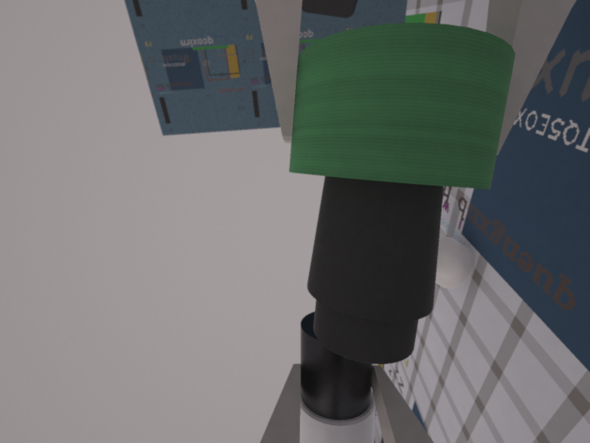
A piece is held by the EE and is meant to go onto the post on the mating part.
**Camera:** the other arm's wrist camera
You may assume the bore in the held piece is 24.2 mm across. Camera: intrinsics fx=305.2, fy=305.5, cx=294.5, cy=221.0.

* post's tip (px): [336, 324]
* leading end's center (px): [362, 333]
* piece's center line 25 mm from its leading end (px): [372, 250]
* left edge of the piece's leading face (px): [313, 325]
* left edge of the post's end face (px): [301, 321]
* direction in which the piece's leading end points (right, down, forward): [-0.08, 0.98, 0.17]
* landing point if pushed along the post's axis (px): [361, 342]
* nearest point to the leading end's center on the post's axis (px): [336, 316]
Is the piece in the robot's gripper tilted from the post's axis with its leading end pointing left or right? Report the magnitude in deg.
5 degrees left
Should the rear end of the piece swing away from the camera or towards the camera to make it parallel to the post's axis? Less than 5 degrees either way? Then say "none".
none
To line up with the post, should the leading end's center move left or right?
left
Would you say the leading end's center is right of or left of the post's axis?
right
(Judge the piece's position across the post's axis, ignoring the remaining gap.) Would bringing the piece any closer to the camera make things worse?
Yes
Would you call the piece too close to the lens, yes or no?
Yes
